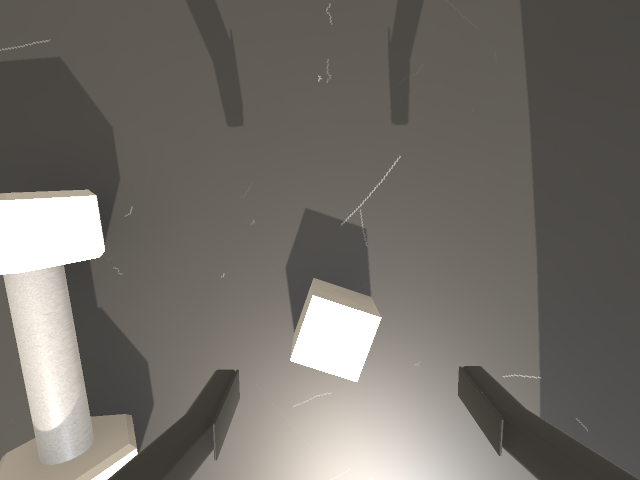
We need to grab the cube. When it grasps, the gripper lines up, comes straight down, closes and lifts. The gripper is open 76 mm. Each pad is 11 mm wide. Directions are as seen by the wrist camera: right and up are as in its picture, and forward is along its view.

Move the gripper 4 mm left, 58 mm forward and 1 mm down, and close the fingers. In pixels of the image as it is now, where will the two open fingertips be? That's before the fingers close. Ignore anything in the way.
(256, 341) and (408, 338)

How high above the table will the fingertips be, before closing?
34 mm

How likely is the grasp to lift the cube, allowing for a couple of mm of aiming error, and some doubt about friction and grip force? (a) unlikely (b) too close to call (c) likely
b
